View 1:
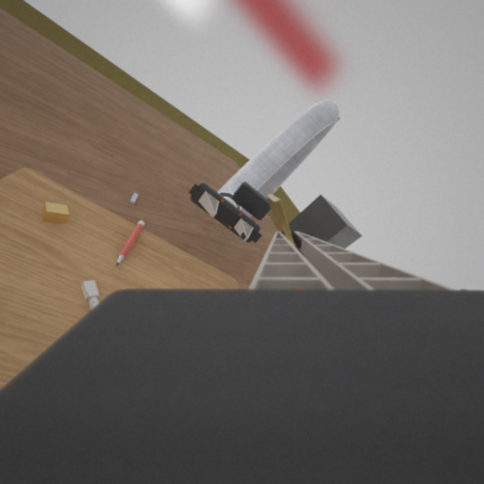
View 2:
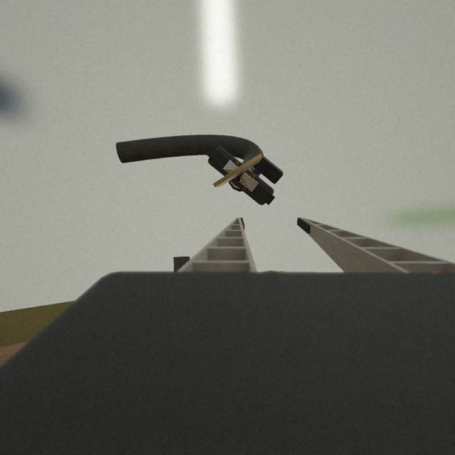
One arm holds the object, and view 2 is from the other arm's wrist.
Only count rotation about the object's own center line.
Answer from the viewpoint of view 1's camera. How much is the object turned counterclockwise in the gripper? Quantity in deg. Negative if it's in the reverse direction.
20.0
